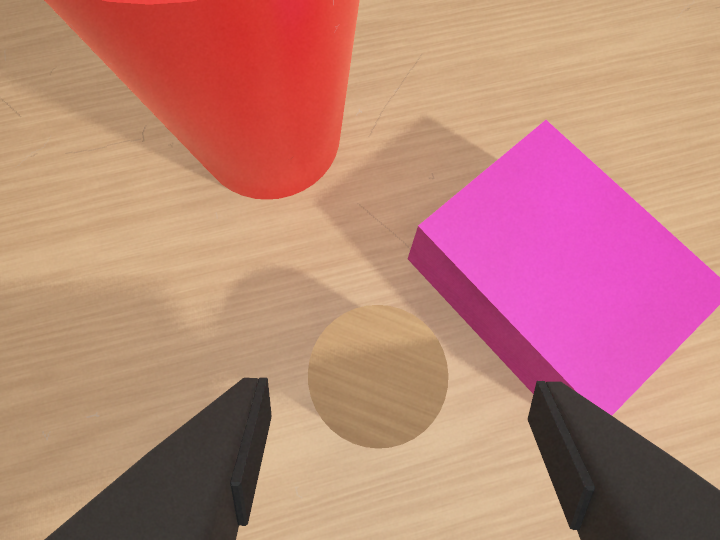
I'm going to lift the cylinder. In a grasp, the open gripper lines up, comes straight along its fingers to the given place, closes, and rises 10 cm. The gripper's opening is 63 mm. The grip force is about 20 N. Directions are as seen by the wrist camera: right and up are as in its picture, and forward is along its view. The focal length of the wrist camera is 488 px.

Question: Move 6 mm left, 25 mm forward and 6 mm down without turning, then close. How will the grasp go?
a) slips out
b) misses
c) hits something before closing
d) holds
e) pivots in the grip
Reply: d

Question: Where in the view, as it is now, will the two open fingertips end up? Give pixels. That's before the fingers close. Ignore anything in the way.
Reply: (264, 394) and (479, 397)
